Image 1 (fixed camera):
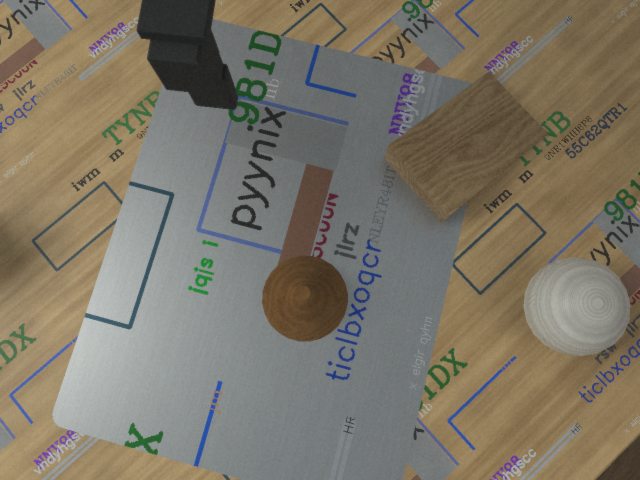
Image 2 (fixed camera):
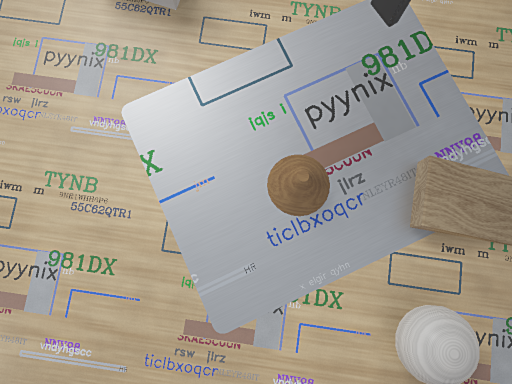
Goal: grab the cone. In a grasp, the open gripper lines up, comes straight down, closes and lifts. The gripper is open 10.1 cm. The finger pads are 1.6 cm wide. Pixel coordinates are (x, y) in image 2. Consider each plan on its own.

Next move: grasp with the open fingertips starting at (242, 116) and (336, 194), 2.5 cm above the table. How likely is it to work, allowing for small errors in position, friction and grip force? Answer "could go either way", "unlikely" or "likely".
could go either way

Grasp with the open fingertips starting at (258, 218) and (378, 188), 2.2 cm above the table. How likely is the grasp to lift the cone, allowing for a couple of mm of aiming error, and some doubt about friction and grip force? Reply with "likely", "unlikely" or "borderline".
unlikely
